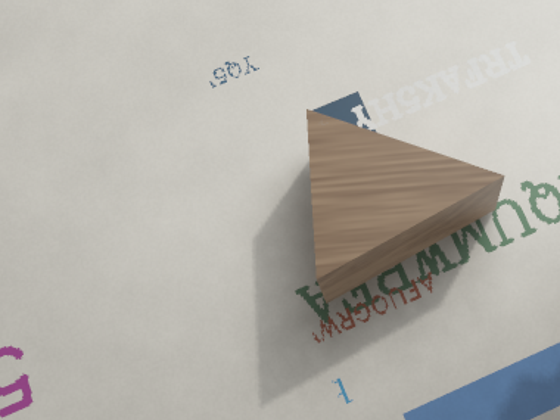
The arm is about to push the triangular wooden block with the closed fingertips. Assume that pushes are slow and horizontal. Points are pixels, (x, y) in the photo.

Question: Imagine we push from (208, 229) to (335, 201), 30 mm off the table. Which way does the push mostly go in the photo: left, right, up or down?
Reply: right

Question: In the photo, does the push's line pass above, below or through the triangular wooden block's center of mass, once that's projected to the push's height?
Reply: Through it

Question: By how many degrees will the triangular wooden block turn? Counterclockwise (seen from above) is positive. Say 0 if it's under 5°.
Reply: 0
